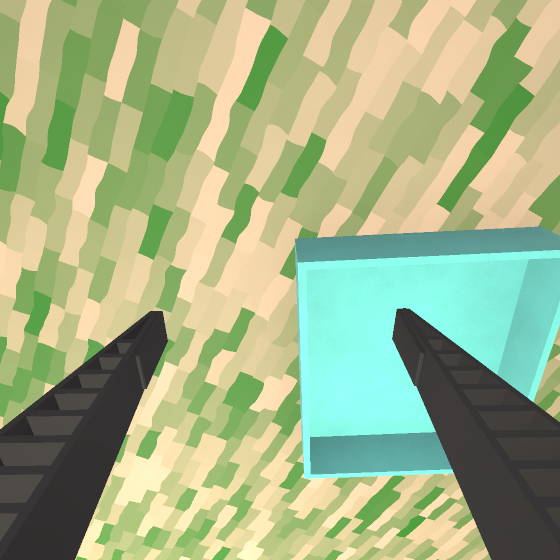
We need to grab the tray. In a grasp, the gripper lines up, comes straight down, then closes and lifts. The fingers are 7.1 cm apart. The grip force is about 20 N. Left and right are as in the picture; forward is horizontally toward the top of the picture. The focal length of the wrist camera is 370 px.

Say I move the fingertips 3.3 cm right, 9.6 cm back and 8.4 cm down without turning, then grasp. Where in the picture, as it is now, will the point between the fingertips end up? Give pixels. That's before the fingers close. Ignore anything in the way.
[331, 378]

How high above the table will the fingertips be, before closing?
0.9 cm

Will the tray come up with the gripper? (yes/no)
yes

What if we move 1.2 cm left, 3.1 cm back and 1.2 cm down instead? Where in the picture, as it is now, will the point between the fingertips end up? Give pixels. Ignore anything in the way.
[248, 376]

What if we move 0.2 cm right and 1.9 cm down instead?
[285, 295]
